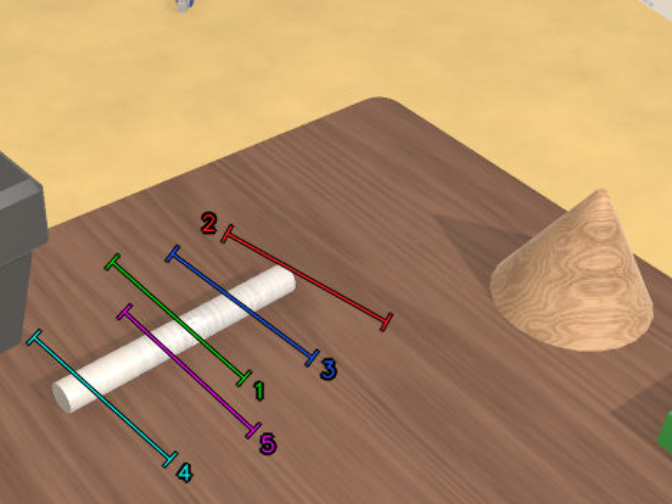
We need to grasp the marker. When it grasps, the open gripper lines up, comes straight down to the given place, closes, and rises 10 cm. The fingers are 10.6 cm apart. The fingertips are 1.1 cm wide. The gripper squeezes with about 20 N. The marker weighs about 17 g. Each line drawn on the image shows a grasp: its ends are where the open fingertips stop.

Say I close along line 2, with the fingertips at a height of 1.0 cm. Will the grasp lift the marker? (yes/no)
no
